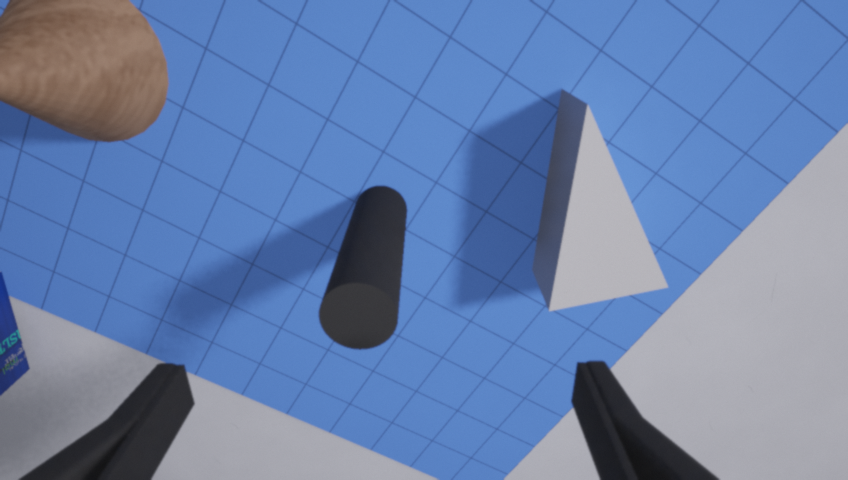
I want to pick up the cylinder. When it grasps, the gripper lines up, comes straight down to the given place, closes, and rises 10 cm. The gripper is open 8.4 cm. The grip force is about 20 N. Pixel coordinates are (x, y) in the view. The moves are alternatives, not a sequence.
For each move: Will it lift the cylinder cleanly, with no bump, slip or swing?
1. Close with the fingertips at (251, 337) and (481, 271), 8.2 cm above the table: Yes.
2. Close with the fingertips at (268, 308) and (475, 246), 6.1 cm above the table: Yes.
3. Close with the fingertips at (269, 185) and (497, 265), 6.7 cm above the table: No.
